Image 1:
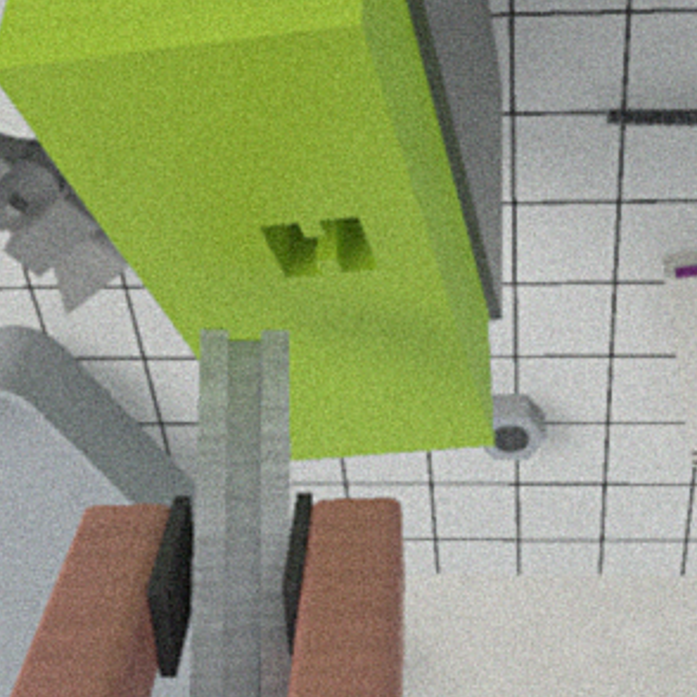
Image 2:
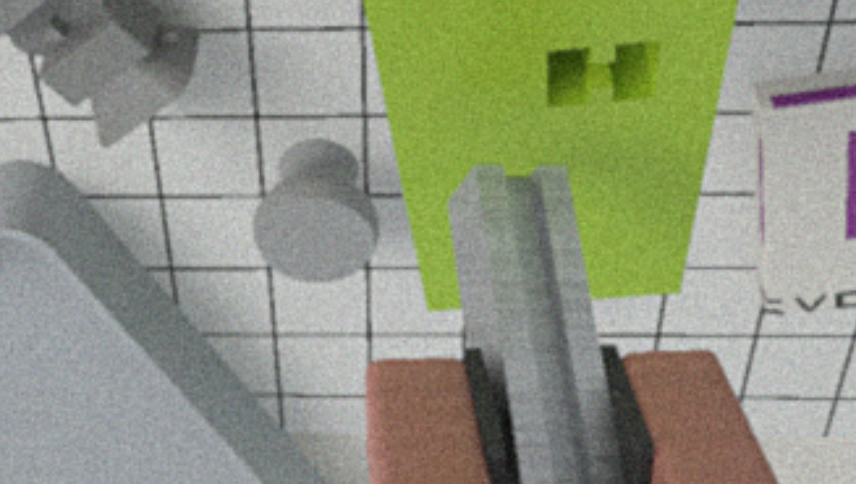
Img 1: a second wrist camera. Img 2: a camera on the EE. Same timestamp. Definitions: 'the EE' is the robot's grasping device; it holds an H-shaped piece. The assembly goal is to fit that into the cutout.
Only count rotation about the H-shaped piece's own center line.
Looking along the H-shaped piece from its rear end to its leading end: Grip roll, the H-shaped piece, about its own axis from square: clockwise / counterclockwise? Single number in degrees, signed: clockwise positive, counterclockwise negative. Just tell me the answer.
+11
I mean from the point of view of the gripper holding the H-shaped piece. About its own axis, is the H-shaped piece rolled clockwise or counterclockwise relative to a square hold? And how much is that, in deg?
clockwise, 11°
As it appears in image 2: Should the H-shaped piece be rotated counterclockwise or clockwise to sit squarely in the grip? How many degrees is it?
counterclockwise, 11°
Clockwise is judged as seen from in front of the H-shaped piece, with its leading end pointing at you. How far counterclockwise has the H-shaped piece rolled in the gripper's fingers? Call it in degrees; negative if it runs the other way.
+11
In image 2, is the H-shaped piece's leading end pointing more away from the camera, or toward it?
away
